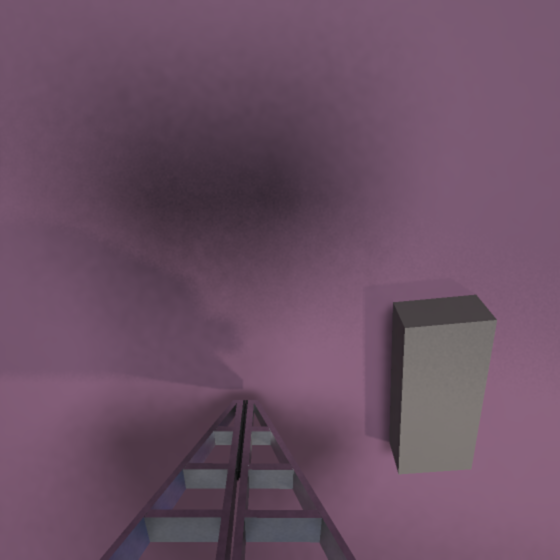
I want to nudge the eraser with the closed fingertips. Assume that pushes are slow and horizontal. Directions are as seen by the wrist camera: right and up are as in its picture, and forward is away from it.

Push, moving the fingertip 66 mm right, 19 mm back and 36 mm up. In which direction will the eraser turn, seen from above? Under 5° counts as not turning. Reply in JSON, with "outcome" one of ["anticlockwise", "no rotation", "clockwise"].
{"outcome": "clockwise"}
